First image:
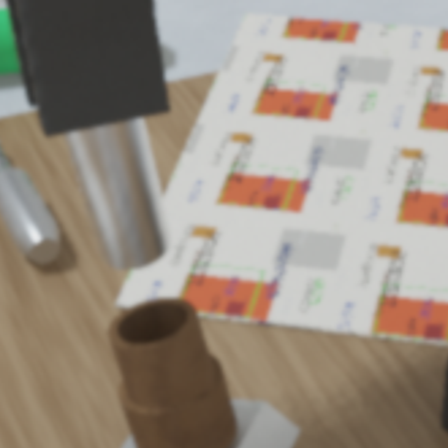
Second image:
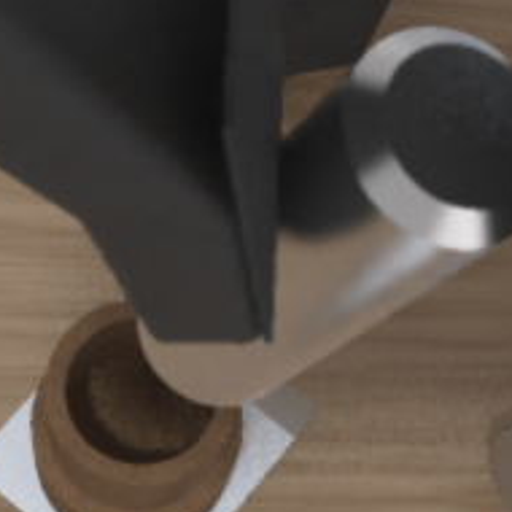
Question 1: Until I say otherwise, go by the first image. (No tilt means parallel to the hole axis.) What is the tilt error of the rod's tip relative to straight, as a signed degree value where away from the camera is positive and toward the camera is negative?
+14°

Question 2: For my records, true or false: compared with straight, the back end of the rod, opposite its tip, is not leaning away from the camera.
True

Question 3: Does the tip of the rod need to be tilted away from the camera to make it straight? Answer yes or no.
no

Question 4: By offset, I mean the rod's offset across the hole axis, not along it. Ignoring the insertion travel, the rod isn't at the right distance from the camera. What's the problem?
It's too close to the camera.

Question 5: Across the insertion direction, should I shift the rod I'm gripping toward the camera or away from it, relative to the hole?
I should shift it away from the camera.

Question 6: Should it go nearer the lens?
No

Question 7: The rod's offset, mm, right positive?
1 mm

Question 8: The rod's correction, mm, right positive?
-1 mm

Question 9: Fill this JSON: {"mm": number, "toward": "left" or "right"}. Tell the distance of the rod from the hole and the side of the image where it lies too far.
{"mm": 1, "toward": "right"}
